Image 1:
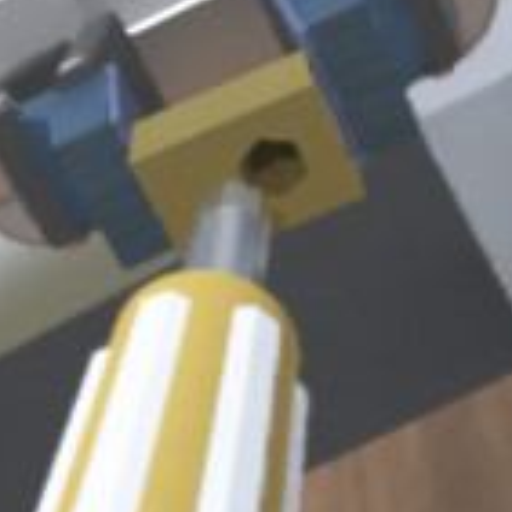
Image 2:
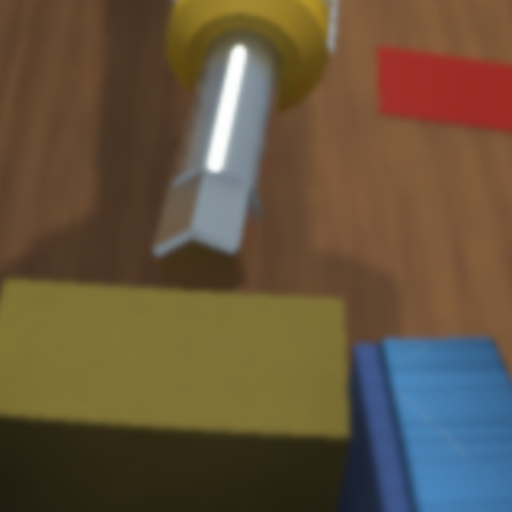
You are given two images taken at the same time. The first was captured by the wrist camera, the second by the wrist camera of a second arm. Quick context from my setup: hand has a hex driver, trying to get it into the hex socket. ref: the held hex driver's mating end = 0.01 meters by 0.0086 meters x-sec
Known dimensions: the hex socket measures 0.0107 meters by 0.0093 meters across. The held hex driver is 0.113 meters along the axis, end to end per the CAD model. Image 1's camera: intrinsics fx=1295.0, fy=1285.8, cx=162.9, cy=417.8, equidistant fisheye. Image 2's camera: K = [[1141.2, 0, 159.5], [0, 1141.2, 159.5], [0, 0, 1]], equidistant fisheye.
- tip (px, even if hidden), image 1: x=235, y=211
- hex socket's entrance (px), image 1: x=273, y=169
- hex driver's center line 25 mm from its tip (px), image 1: x=218, y=291
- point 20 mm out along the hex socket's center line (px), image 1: x=281, y=227
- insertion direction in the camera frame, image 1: [0.02, -0.56, 0.83]
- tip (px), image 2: x=199, y=270
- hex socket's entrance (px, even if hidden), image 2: x=128, y=369
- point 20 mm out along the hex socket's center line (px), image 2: x=149, y=235
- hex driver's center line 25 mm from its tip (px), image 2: x=230, y=122
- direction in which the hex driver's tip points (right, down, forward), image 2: [-0.17, 0.61, -0.77]
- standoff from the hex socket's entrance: 12.7 mm
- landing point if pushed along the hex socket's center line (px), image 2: x=190, y=360
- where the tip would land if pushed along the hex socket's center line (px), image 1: x=233, y=175

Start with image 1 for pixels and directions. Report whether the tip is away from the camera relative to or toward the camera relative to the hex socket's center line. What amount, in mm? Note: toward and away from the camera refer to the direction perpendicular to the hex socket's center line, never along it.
away, 0.3 mm

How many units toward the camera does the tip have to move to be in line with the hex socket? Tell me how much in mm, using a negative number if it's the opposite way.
0.3

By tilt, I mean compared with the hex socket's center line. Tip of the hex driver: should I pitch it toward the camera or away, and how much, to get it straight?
Toward, 2°

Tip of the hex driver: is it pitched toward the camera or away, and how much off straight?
Away, 2°

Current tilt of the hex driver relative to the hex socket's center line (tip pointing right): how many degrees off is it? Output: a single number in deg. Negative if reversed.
6

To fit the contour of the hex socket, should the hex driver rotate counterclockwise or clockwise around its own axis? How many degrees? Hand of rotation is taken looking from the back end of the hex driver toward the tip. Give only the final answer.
counterclockwise, 11°

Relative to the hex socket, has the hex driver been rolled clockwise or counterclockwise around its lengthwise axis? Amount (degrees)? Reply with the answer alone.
clockwise, 11°

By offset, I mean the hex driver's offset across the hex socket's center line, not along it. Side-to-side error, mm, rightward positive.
-5.8 mm

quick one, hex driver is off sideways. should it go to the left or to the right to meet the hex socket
to the right
